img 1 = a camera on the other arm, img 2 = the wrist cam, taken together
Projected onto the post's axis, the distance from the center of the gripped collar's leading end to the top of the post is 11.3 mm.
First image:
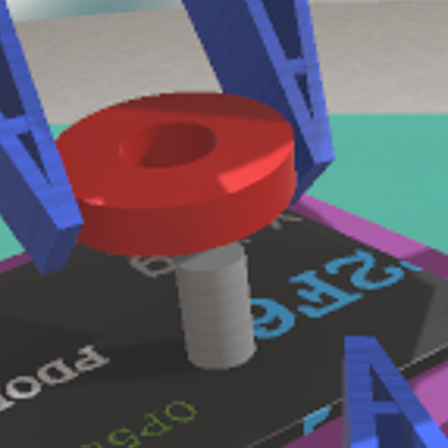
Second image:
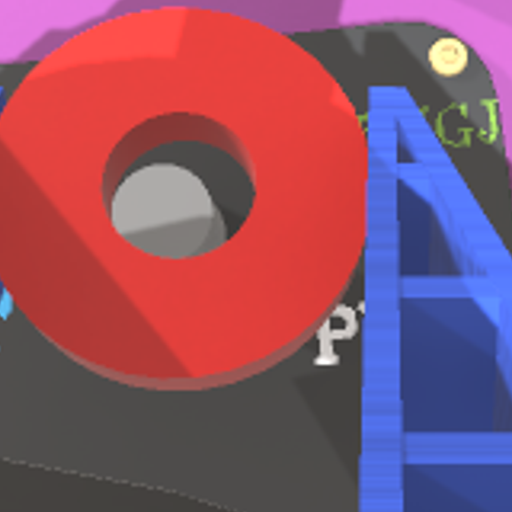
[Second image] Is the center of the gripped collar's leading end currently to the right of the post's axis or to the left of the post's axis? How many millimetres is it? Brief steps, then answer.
Leading end at (184, 208), post at (161, 213)
Gap along the axis ≈ 11.3 mm
Pushed straight on, it lands at (197, 225)
Its miss has a component of 36.1 px to the right
Scale that way ≈ 9.43 px/mm
Offset = 36.1 / 9.43 = 3.8 mm
Answer: right, 3.8 mm
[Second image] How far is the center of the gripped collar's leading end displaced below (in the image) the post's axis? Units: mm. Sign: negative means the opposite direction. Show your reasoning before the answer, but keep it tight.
Leading end at (184, 208), post at (161, 213)
Gap along the axis ≈ 11.3 mm
Pushed straight on, it lands at (197, 225)
Its miss has a component of 11.3 px toward the bottom of the picture
Scale that way ≈ 9.28 px/mm
Offset = 11.3 / 9.28 = 1.2 mm
Answer: 1.2
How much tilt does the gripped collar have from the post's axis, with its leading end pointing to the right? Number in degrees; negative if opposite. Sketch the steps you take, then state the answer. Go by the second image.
Leading end at (184, 208)
10 mm back along its center line: (177, 176)
If it were straight, that would be at (171, 190)
The difference has a component of 5.4 px to the right
At about 11.18 px/mm, that's 5.4 / 11.18 = 0.5 mm
Its rear end leans asin(0.5 / 10) = 3° that way, so its leading end points to the left
Answer: -3
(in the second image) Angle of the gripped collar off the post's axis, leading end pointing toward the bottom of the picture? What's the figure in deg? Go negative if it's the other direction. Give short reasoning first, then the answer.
Leading end at (184, 208)
10 mm back along its center line: (177, 176)
If it were straight, that would be at (171, 190)
The difference has a component of 13.8 px toward the top of the picture
At about 10.94 px/mm, that's 13.8 / 10.94 = 1.3 mm
Its rear end leans asin(1.3 / 10) = 7° that way, so its leading end points toward the bottom of the picture
Answer: 7
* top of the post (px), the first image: (209, 254)
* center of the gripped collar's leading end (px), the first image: (174, 190)
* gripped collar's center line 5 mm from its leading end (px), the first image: (170, 161)
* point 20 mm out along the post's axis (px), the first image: (194, 131)
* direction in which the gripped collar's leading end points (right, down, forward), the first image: [0.04, 0.75, 0.67]
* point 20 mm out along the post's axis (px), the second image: (131, 179)
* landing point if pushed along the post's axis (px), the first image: (183, 259)
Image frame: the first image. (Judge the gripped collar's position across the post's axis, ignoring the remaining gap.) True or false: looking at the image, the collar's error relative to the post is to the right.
False
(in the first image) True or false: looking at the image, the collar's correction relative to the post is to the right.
True
